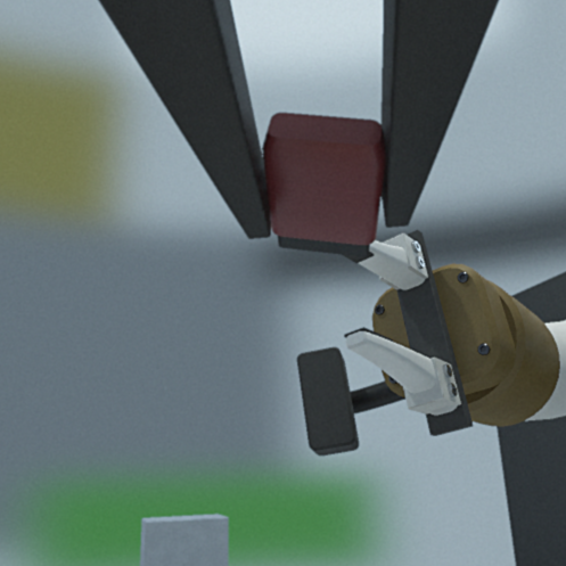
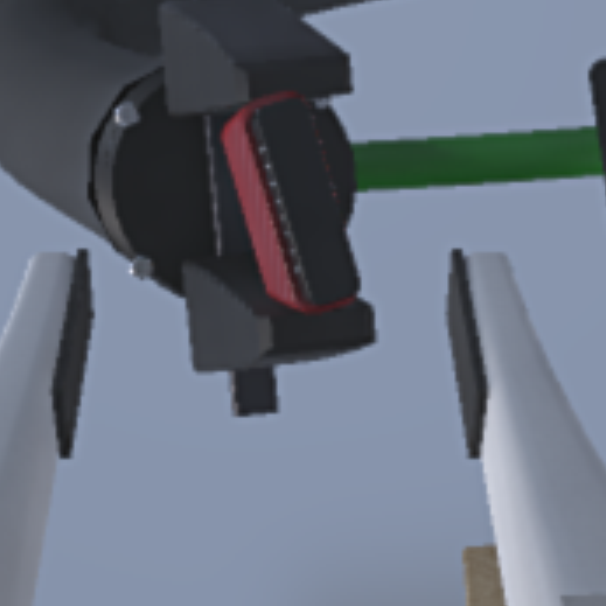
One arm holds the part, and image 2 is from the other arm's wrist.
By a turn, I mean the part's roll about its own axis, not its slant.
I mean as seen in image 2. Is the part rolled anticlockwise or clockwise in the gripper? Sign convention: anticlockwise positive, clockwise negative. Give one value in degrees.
11
